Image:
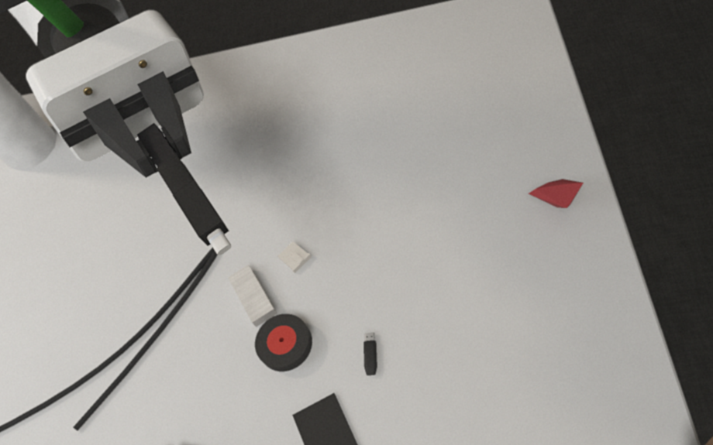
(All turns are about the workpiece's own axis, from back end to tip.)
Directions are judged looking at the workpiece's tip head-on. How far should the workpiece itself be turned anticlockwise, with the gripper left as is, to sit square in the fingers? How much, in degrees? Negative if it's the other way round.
-9.0
